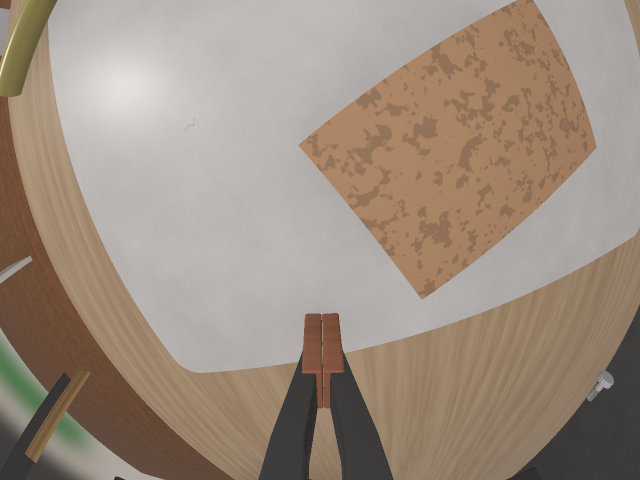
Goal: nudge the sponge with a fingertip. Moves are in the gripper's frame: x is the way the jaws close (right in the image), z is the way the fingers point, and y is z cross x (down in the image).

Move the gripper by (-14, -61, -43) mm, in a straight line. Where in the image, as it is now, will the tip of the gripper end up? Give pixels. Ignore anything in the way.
(255, 262)

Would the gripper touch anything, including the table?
No.
